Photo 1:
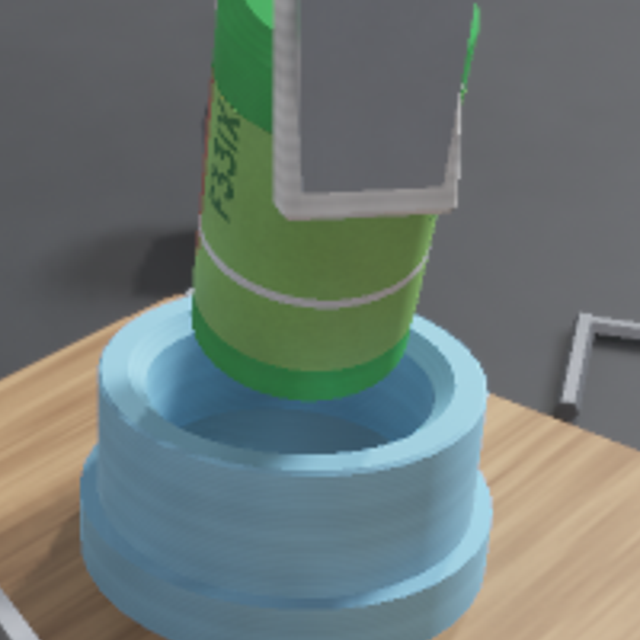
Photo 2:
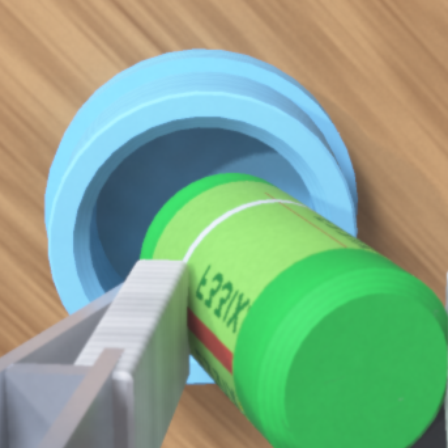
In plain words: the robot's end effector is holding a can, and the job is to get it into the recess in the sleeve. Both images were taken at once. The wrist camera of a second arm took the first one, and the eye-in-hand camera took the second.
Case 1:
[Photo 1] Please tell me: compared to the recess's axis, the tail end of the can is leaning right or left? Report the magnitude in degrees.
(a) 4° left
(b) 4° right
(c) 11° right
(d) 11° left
b
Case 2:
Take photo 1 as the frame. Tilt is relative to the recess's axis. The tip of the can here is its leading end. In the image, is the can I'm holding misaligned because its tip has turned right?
No
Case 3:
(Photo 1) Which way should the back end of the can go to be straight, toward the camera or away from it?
Away from the camera, by 19°.
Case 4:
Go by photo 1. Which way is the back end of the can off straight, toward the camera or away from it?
Toward the camera, by 19°.
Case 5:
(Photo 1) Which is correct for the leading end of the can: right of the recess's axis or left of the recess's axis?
Right
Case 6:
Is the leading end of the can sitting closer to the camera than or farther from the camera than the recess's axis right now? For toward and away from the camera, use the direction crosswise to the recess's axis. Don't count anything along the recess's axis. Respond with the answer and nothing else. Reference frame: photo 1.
Closer
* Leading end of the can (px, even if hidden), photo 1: (297, 332)
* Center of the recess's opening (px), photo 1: (289, 369)
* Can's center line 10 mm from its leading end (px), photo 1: (307, 265)
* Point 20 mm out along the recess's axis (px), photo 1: (299, 198)
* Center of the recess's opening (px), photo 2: (205, 242)
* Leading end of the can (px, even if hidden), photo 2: (219, 252)
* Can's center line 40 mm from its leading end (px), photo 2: (354, 368)
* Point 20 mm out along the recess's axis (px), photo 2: (207, 295)
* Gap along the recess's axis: 5.4 mm
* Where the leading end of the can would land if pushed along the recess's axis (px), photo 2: (218, 240)
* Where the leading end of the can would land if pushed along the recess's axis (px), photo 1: (294, 377)
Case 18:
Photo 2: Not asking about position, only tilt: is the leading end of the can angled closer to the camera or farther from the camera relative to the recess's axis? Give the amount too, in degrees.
Closer, 1°
